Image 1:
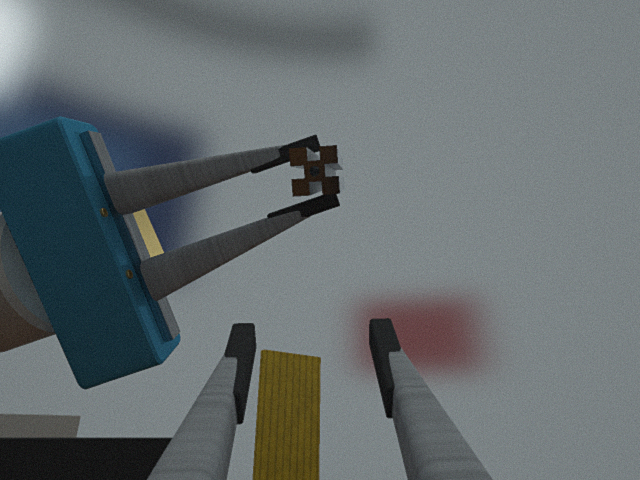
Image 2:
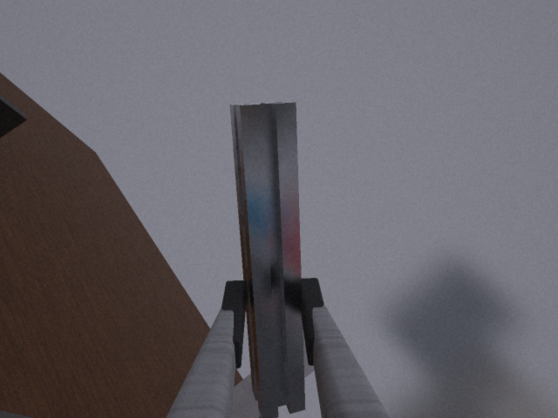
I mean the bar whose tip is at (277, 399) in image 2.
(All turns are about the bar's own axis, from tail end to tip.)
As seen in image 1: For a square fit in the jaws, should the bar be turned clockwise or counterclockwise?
Counterclockwise

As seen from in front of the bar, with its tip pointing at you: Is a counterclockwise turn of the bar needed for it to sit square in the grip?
Yes

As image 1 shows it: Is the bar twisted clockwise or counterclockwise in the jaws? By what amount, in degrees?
15 deg clockwise

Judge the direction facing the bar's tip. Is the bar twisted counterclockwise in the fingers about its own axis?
No
